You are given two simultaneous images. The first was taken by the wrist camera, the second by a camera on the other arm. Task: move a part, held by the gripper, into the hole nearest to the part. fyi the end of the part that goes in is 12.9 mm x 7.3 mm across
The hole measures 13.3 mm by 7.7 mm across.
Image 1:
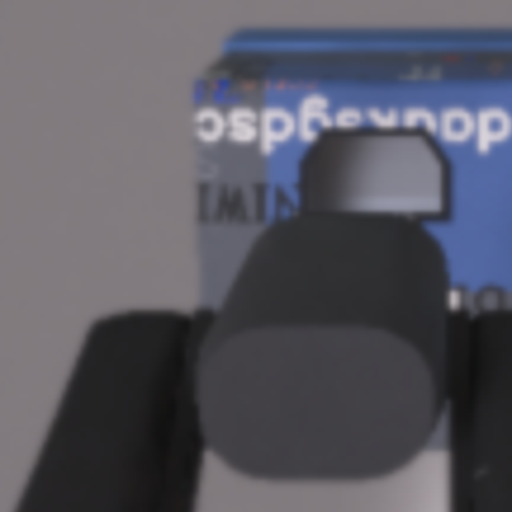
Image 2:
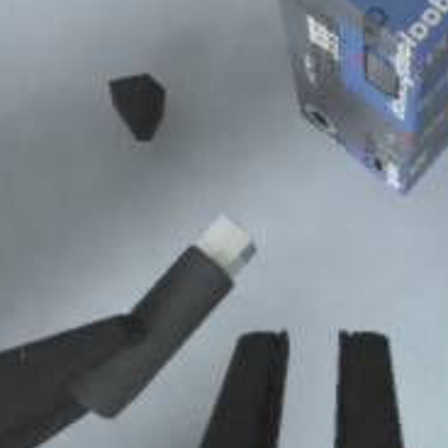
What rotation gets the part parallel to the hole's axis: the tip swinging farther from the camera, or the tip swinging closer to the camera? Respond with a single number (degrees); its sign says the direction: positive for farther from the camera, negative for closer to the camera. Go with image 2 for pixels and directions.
0
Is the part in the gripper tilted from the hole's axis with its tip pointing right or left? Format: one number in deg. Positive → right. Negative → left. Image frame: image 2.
0
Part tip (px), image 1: (352, 258)
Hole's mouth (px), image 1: (375, 174)
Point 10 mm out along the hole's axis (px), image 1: (371, 190)
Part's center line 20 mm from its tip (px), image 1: (338, 313)
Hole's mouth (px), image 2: (381, 75)
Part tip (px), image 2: (242, 232)
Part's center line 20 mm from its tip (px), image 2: (174, 308)
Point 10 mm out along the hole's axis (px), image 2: (351, 110)
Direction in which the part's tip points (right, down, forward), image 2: [0.64, -0.75, 0.16]
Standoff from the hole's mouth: 44.2 mm
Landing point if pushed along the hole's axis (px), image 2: (382, 75)
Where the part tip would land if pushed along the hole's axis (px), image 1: (374, 173)
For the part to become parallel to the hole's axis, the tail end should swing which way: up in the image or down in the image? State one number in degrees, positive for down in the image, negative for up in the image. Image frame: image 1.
0
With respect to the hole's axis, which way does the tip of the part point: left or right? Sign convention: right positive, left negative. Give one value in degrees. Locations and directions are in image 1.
0
